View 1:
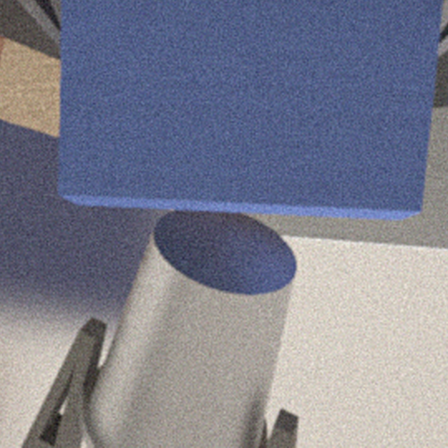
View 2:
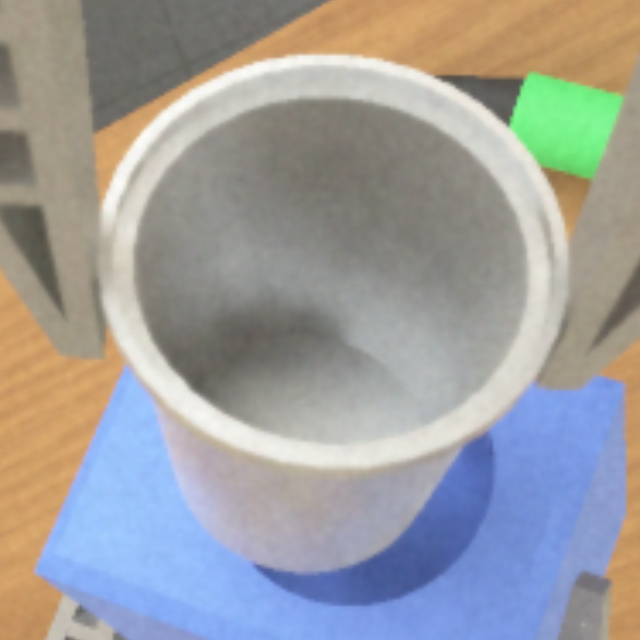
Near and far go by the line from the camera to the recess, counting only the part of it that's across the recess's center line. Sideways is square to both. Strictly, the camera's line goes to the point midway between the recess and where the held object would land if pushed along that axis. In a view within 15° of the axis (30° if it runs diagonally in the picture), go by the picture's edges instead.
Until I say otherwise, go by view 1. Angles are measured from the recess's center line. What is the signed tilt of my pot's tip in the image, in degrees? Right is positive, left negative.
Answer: 11°

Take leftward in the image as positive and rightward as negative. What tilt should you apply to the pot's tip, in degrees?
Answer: 11°

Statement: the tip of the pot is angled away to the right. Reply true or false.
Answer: true

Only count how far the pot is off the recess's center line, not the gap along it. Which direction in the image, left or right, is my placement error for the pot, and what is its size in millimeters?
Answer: Right, 2.1 mm

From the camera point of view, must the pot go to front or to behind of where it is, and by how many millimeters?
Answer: To behind, 2.5 mm

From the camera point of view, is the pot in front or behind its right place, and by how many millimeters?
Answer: In front, 2.5 mm

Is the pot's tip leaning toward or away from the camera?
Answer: It's leaning toward the camera.

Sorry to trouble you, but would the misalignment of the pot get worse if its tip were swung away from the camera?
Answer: No

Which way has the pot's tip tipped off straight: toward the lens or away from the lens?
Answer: Toward the lens, by 9°.
